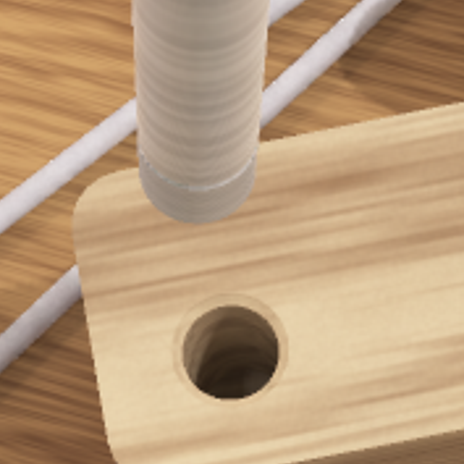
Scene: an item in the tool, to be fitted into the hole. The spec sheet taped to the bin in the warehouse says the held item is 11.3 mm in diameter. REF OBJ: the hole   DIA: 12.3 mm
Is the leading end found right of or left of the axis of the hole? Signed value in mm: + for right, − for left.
1.5
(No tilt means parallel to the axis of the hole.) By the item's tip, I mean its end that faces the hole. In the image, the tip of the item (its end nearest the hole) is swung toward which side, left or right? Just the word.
left
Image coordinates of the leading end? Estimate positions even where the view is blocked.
(197, 172)
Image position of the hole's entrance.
(229, 349)
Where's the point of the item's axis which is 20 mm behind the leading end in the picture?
(199, 90)
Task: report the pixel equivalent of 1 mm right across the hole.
8.0
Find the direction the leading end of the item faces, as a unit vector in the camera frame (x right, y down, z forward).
[-0.01, 0.36, 0.93]
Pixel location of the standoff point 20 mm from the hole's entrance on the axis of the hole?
(217, 306)
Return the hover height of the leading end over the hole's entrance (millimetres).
73.1
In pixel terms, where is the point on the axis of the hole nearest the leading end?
(176, 157)
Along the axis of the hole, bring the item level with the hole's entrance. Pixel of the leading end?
(245, 362)
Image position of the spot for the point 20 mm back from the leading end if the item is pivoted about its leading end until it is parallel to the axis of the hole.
(178, 99)
